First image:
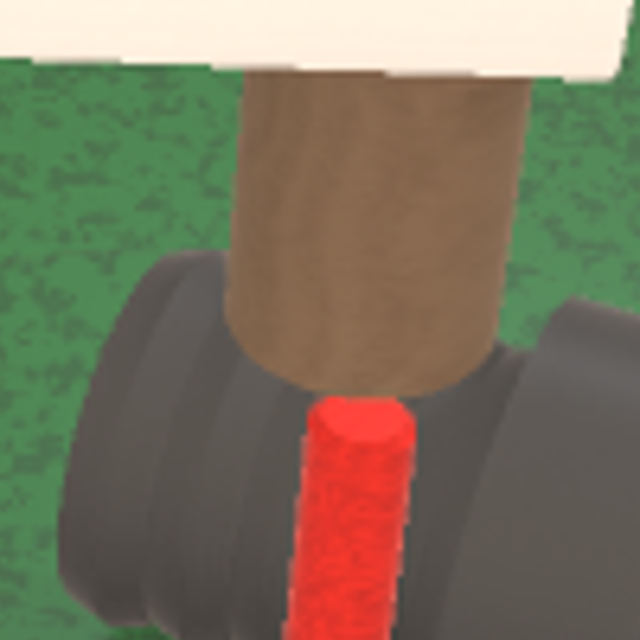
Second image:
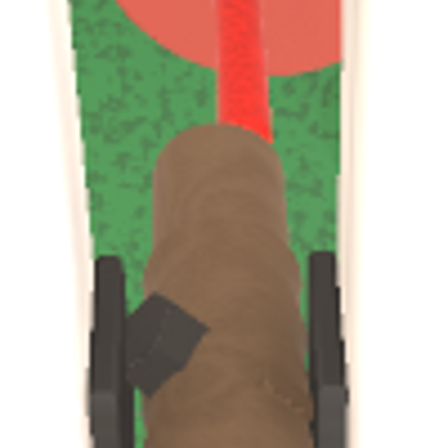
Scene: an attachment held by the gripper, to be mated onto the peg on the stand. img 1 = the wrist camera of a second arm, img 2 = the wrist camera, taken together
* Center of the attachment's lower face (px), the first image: [360, 318]
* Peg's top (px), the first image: [363, 414]
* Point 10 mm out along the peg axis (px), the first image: [381, 259]
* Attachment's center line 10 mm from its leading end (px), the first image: [379, 151]
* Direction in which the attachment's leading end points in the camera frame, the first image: [-0.08, 0.76, 0.64]
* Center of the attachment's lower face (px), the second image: [218, 178]
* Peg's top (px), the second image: [245, 142]
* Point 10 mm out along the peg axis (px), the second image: [248, 195]
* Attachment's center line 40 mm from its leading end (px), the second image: [227, 431]
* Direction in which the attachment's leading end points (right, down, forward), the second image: [-0.04, -0.70, 0.71]
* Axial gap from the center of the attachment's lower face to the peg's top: 0.0087 m
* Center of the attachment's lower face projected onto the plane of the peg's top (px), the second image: [216, 133]
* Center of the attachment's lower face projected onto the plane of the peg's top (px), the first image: [345, 453]
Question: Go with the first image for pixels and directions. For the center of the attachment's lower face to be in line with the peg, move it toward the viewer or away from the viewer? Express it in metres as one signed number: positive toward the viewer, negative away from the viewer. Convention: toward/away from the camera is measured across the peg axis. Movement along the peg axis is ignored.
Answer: -0.0033
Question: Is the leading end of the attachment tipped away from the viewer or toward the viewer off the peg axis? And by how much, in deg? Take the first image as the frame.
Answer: 0 deg
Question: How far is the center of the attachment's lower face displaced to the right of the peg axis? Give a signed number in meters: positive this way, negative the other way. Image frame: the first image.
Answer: -0.0007
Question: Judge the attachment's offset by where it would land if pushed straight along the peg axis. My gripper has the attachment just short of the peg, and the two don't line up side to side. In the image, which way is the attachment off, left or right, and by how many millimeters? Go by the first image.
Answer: Left, 0.7 mm
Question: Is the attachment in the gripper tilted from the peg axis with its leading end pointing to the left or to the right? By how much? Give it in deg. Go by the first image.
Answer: 0 deg
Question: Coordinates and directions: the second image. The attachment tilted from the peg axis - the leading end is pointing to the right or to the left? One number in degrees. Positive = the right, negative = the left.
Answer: 0
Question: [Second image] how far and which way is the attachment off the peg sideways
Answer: 3.1 mm left
